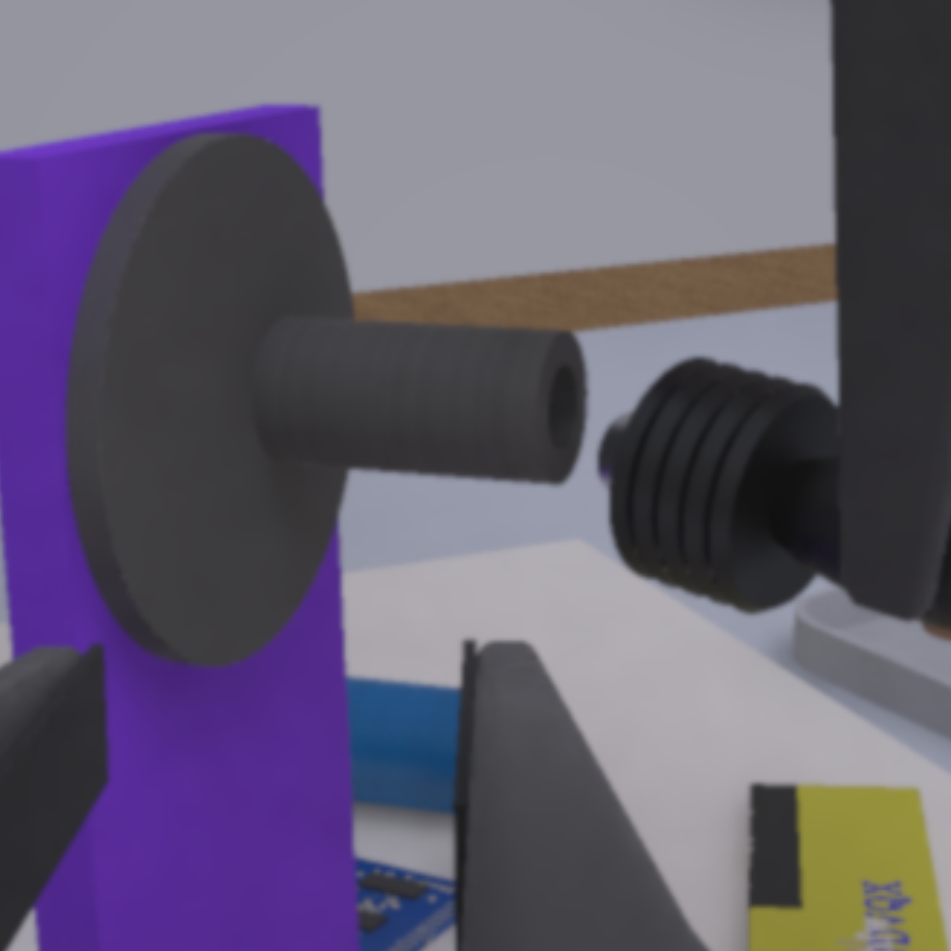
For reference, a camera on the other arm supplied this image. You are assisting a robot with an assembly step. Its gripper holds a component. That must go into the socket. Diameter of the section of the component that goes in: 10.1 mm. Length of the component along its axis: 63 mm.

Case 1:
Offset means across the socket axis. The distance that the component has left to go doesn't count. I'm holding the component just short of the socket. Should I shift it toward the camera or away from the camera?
I should shift it toward the camera.
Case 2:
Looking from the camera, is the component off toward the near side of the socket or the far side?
Far side
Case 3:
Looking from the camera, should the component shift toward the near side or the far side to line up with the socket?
Near side
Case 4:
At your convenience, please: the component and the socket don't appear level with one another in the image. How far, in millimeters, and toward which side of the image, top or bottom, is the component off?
Toward the bottom, 5 mm
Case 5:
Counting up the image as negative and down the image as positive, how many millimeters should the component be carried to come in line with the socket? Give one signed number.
-5 mm
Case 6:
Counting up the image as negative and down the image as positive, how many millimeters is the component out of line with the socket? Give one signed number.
+5 mm
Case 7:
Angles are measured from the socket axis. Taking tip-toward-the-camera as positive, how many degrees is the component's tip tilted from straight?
-18.5 degrees
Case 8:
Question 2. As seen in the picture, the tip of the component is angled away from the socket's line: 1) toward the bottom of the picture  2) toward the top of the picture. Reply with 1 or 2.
2
